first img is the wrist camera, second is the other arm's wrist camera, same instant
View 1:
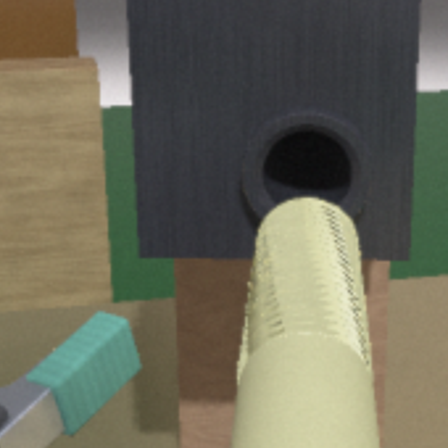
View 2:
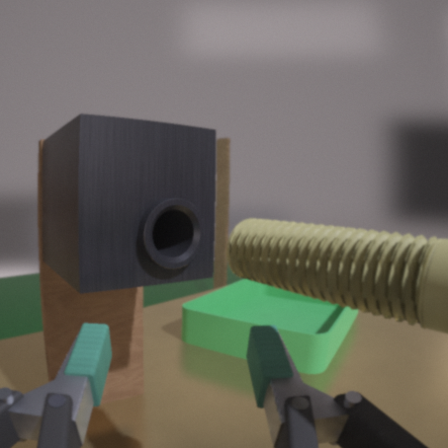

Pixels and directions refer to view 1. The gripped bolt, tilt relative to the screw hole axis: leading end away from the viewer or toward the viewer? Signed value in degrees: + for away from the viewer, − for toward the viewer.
0
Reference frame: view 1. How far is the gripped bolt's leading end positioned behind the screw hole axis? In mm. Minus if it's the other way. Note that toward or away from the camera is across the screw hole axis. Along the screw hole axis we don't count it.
0.2
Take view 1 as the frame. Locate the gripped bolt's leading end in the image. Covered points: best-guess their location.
(306, 244)
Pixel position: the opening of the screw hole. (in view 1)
(307, 176)
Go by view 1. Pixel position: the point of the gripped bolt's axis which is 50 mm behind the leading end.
(305, 358)
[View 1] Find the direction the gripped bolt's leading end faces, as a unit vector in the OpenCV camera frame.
[0.02, -0.36, 0.93]
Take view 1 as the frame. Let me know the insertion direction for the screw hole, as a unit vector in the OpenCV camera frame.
[0.02, -0.36, 0.93]
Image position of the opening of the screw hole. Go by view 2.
(176, 234)
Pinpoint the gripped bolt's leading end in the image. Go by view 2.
(248, 248)
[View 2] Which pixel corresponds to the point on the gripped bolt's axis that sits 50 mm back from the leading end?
(392, 275)
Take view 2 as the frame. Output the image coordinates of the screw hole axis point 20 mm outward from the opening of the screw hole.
(204, 239)
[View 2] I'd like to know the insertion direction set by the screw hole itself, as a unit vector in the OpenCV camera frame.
[-0.52, -0.09, 0.85]
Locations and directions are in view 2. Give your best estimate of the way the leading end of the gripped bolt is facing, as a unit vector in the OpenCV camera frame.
[-0.52, -0.09, 0.85]
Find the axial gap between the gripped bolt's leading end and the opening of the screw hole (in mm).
44.0 mm
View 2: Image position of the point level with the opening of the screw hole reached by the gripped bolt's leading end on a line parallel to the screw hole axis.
(176, 234)
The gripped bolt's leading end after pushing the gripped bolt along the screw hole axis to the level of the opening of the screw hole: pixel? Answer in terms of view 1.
(307, 177)
